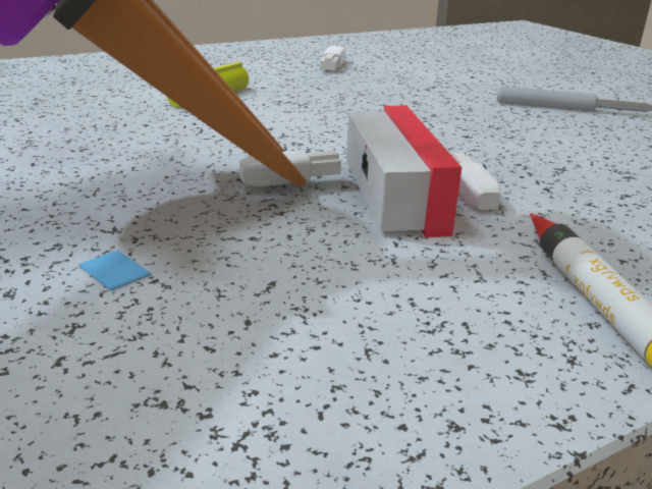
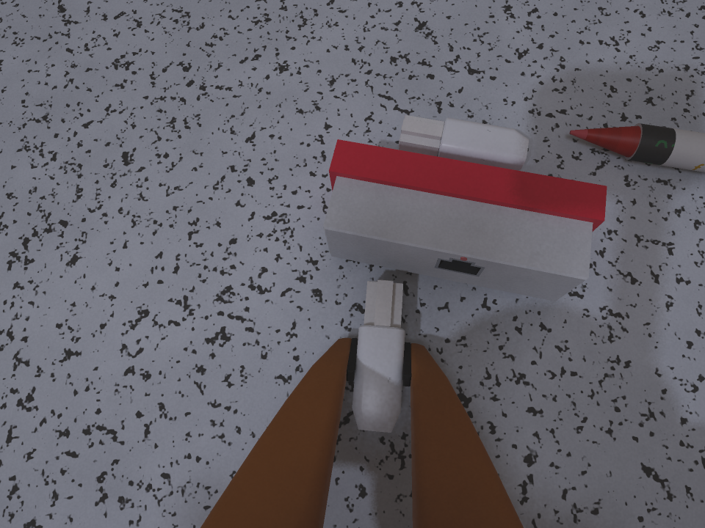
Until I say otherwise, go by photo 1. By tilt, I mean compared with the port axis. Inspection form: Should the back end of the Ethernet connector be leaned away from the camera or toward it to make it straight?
The back end should be leaned 7° away from the camera.

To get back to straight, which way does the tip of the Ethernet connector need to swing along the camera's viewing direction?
Toward the camera

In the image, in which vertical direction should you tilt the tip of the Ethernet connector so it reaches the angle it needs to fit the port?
Down

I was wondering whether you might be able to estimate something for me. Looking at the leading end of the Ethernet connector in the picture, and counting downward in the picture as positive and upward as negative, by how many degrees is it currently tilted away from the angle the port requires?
-4°

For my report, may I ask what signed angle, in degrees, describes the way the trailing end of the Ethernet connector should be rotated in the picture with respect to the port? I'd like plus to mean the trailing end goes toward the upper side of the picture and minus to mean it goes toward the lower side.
+4°

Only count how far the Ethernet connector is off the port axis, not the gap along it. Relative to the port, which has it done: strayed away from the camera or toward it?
away

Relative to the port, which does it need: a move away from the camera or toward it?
toward

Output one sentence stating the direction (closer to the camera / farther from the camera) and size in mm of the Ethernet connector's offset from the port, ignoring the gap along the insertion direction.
The Ethernet connector is 23.0 mm farther from the camera.

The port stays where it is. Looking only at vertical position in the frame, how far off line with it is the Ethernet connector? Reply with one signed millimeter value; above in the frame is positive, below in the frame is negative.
+1.3 mm

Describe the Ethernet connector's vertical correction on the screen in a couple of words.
Move it down

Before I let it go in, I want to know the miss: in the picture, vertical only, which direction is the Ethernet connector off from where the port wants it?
Up
